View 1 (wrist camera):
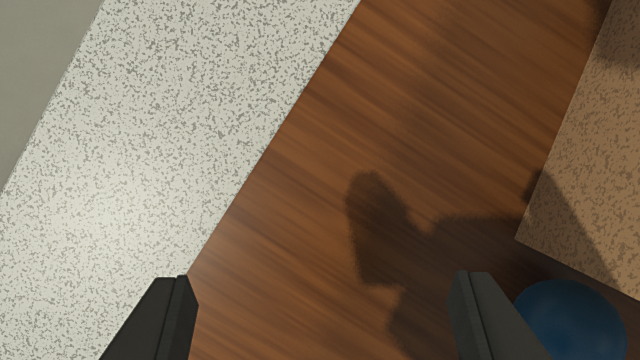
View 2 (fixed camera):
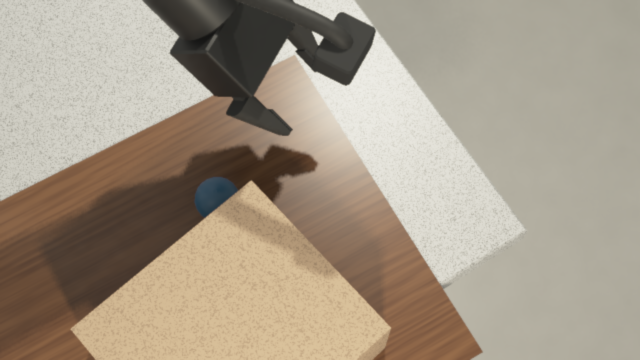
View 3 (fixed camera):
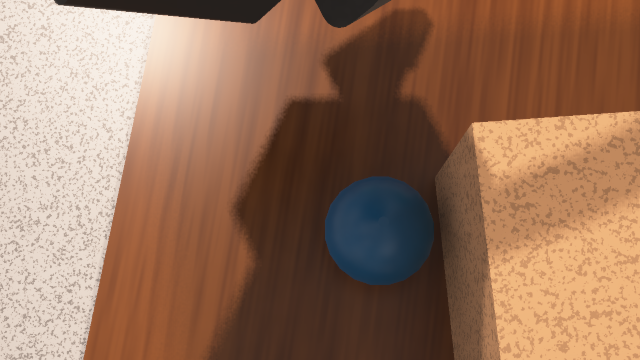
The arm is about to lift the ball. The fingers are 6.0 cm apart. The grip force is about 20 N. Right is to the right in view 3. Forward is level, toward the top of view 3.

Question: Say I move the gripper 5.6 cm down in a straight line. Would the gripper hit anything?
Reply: No.
